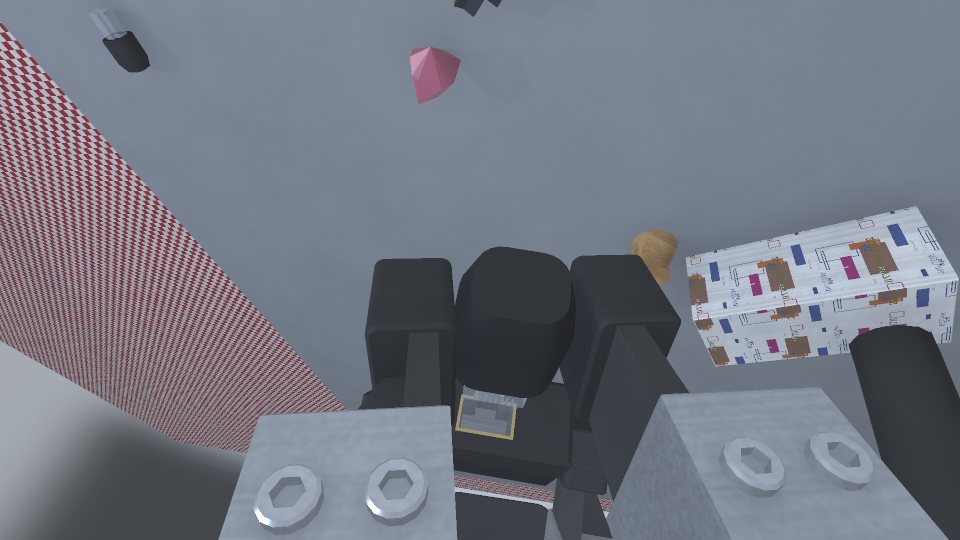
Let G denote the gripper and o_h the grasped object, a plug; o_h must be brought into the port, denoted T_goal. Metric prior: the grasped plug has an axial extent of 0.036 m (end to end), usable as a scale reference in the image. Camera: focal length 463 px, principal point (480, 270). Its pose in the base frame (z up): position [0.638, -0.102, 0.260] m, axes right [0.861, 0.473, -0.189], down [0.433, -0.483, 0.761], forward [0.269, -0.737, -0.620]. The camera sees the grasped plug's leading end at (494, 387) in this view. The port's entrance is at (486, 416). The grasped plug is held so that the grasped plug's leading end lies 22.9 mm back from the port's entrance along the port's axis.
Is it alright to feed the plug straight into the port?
No. Swing the plug's back end 4° toward the bottom of the picture, pivoting on its tip. Then slide it straight in.
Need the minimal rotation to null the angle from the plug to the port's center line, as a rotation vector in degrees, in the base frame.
[4, 2, 0]
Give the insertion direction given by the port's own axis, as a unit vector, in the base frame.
[0.41, -0.90, -0.12]
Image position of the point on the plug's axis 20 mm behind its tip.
(507, 339)
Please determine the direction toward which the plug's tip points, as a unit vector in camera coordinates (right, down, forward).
[-0.07, 0.58, 0.81]
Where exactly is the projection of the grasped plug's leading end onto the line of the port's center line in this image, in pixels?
(494, 387)
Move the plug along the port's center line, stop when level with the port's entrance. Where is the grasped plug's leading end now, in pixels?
(486, 416)
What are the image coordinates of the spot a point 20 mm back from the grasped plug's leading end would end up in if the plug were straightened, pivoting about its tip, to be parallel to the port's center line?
(504, 348)
